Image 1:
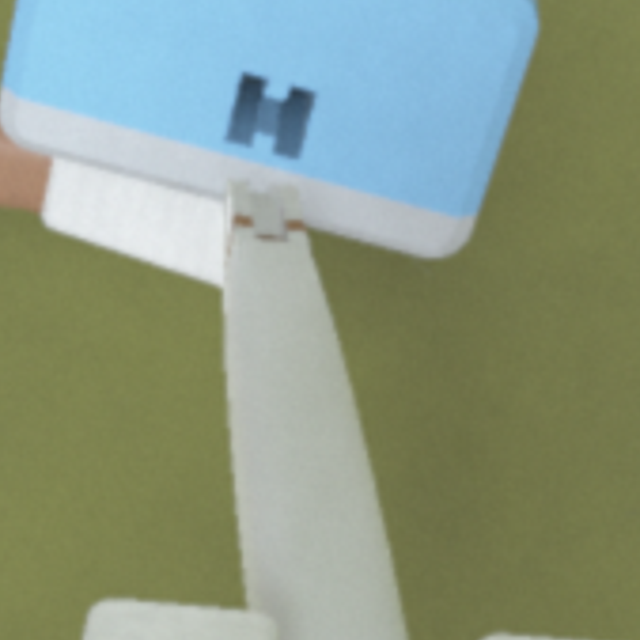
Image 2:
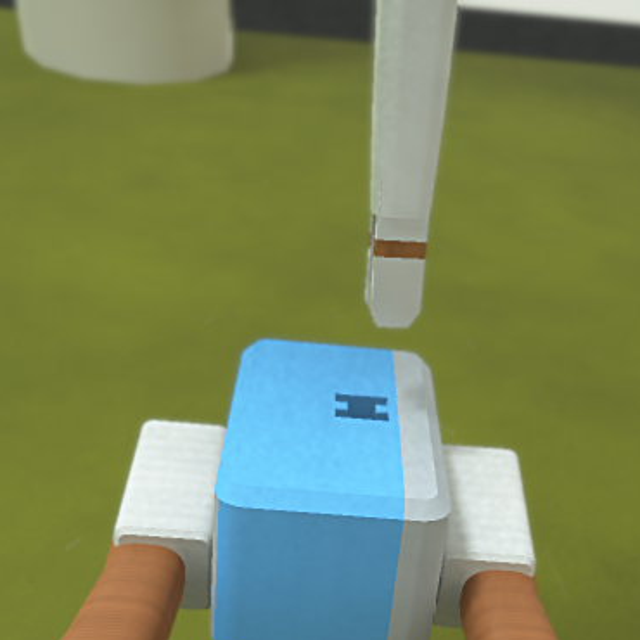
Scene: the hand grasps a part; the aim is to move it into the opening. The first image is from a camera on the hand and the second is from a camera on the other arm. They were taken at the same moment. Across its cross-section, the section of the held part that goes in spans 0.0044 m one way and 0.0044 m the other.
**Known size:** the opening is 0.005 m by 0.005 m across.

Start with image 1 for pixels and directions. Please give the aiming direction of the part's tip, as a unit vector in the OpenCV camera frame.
[-0.12, -0.65, 0.75]
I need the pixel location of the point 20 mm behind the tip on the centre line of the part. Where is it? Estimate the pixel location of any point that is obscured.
(283, 367)
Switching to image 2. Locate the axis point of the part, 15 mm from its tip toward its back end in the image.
(404, 150)
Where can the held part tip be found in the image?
(390, 323)
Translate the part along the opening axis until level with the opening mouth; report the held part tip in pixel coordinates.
(380, 407)
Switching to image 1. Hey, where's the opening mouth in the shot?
(270, 117)
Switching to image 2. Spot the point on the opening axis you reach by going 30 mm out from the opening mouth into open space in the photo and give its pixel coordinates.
(398, 70)
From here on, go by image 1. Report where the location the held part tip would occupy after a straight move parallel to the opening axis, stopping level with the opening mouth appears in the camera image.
(264, 142)
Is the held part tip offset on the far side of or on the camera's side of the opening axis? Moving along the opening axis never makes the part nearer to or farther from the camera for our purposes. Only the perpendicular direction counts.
Far side
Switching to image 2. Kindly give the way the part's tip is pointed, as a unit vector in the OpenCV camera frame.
[-0.08, 0.92, 0.38]
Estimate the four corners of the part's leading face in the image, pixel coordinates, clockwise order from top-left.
(373, 319), (402, 320), (407, 328), (378, 327)
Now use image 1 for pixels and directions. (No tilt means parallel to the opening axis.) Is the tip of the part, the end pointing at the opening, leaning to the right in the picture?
No
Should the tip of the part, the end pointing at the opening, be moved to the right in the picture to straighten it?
Yes
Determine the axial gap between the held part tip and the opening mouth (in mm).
8
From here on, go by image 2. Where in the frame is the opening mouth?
(361, 406)
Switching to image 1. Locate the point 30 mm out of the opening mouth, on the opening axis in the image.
(234, 350)
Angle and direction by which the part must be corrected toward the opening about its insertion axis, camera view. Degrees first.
6° clockwise
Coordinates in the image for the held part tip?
(255, 201)
